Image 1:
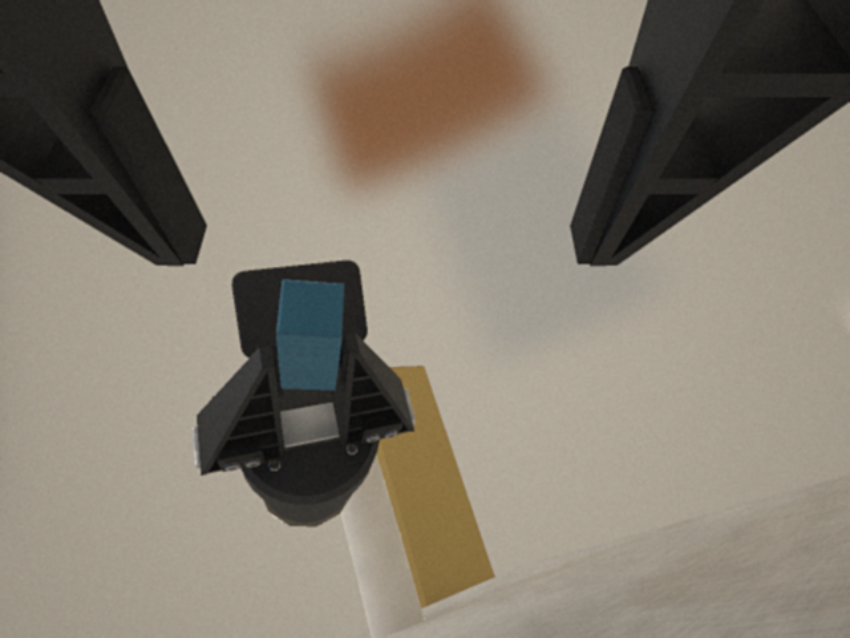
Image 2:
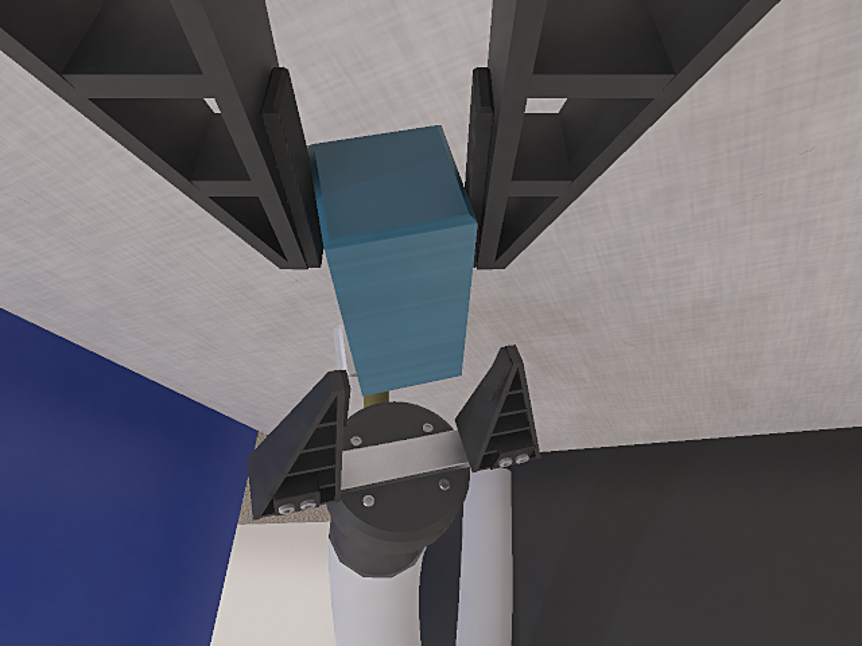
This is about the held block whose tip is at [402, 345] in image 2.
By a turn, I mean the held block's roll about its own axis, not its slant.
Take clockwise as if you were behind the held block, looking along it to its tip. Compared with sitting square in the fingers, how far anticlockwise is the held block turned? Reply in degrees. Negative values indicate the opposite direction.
13
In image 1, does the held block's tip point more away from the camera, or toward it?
Toward
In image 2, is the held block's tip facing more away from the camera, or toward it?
Away
